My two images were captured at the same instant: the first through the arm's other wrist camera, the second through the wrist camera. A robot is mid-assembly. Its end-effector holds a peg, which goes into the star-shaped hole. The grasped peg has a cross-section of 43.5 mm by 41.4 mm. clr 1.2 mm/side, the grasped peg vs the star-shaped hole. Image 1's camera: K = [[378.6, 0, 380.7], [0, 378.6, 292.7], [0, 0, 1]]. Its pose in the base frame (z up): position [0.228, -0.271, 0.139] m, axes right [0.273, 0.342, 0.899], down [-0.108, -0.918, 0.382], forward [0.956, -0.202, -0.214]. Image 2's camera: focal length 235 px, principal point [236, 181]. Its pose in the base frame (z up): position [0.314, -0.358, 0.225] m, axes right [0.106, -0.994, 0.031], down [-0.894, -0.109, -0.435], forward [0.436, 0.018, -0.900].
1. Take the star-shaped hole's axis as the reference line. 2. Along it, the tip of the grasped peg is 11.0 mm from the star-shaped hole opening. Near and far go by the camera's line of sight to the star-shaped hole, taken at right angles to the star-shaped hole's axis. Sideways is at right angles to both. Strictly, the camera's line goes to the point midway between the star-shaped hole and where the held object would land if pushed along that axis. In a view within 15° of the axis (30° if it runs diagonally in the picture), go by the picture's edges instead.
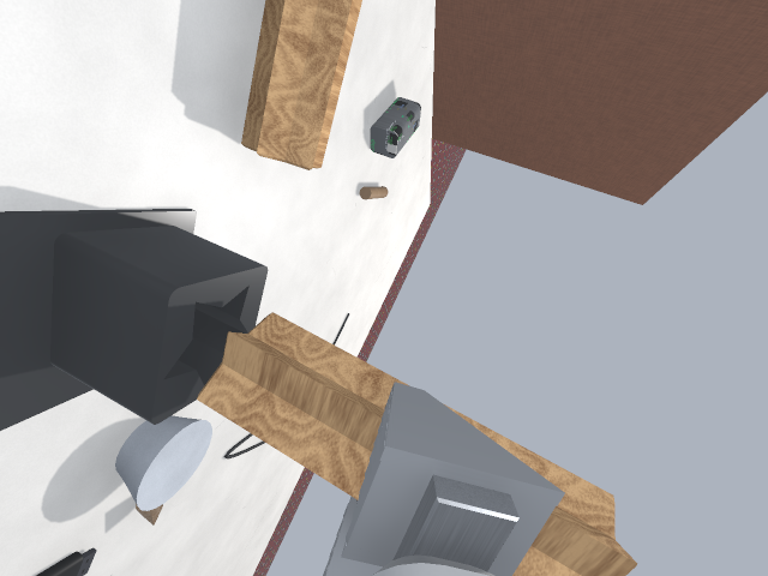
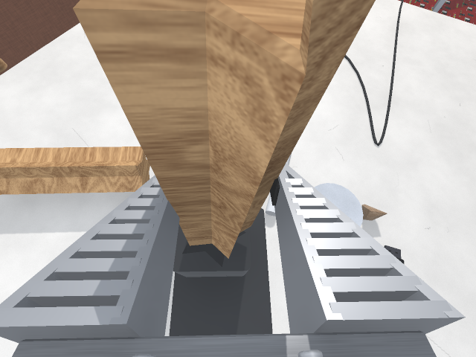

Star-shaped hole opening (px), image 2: [211, 232]
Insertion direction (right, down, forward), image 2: [-0.03, 0.44, 0.90]
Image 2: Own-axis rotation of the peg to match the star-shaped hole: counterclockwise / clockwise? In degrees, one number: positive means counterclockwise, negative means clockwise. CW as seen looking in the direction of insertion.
0
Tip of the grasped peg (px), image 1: [238, 358]
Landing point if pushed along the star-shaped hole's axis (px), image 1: [217, 347]
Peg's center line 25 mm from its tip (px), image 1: [290, 388]
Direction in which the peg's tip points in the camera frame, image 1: [-0.88, -0.43, 0.20]
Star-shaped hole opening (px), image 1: [216, 338]
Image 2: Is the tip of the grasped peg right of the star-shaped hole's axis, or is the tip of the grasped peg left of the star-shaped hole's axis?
Right
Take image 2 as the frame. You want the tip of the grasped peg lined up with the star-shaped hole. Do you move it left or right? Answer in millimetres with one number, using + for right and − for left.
-5.1
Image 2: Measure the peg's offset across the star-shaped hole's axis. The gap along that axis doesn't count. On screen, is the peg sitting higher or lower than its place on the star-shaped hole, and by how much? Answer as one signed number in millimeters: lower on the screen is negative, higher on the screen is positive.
+1.8 mm
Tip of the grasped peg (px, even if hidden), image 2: [218, 226]
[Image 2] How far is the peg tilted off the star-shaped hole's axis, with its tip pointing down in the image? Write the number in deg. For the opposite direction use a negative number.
0
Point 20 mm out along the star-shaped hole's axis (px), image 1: [257, 359]
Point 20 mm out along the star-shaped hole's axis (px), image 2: [209, 225]
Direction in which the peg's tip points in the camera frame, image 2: [-0.09, 0.43, 0.90]
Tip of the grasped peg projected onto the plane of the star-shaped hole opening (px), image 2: [218, 230]
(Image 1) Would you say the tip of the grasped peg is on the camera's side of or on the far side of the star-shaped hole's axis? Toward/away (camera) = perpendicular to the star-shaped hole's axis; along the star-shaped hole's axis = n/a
Far side
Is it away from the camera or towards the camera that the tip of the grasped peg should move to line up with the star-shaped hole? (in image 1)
Towards
